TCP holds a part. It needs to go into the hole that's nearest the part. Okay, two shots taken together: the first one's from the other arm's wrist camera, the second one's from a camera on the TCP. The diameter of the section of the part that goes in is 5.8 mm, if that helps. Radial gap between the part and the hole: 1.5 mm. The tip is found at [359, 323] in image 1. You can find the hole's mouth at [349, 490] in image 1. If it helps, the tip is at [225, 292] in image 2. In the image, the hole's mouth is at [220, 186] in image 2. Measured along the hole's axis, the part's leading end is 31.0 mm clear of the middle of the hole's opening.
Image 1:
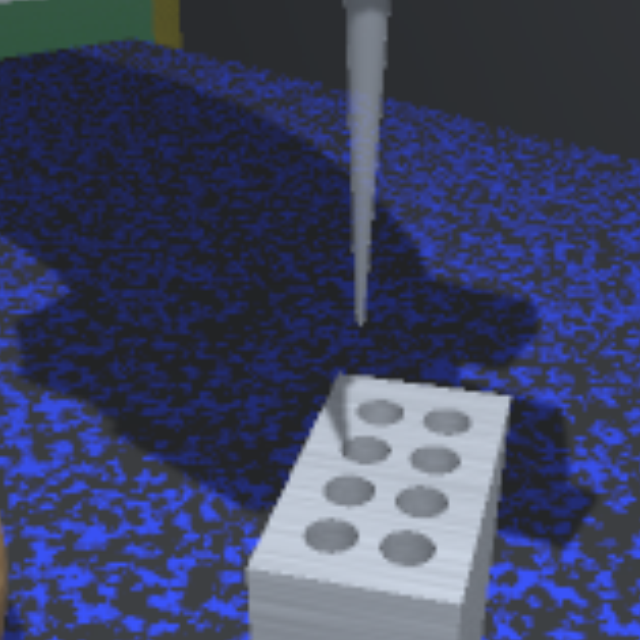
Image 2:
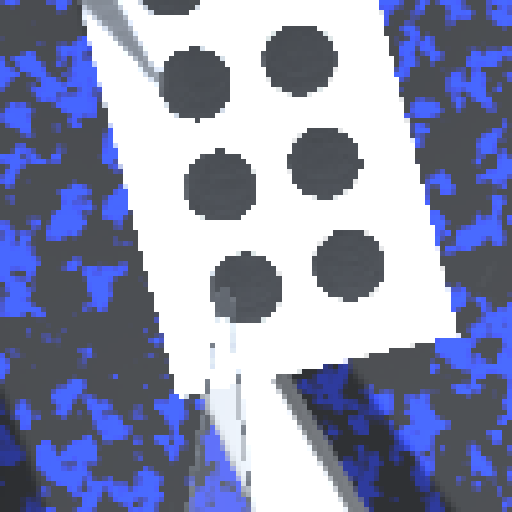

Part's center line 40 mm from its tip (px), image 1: [366, 44]
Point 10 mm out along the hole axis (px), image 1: [350, 441]
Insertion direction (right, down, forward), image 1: [0.01, 0.78, 0.62]
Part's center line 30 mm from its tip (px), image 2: [221, 463]
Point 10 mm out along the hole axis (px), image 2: [219, 218]
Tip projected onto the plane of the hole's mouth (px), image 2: [227, 179]
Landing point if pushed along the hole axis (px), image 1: [356, 489]
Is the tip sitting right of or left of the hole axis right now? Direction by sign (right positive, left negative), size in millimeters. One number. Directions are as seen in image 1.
1.1
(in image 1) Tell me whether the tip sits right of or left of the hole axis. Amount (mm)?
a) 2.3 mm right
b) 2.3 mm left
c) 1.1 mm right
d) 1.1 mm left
c
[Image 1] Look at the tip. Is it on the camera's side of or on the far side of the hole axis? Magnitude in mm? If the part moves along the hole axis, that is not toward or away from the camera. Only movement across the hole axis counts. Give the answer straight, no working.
Far side, 0.4 mm
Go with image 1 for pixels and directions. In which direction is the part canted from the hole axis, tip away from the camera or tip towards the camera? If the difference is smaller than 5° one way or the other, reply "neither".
neither
